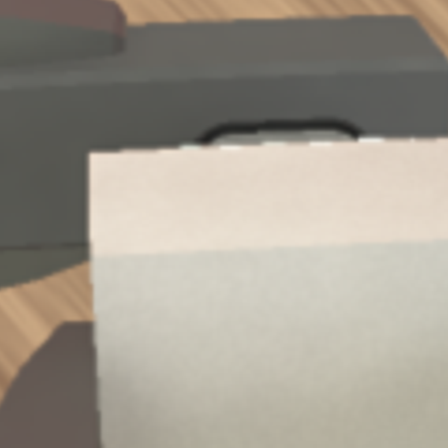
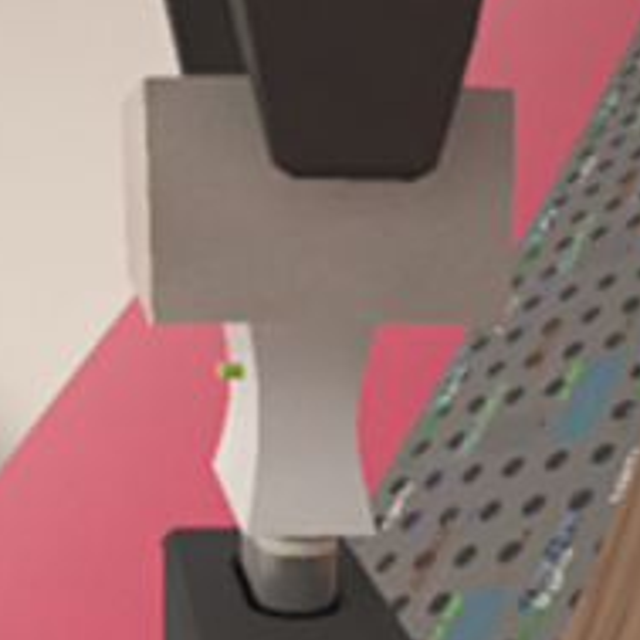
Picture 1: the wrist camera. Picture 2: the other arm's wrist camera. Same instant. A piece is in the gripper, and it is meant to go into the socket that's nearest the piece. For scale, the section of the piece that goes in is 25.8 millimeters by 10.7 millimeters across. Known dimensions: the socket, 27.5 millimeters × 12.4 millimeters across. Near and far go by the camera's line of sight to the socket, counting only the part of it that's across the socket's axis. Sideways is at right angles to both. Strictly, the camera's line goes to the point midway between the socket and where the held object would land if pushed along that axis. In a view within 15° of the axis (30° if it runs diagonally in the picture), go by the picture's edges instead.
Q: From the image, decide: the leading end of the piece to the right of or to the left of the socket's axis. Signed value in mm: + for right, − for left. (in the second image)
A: 0.0

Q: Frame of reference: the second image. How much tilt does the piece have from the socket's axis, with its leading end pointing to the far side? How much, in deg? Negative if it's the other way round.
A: 0
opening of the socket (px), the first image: (280, 162)
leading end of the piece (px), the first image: (280, 162)
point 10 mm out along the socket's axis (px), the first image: (289, 189)
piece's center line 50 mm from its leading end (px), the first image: (337, 326)
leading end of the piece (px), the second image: (285, 579)
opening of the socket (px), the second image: (285, 580)
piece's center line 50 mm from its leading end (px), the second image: (289, 221)
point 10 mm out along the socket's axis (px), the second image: (287, 513)
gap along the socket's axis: 0.1 mm
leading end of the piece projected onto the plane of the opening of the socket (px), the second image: (285, 580)
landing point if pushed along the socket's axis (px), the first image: (280, 162)
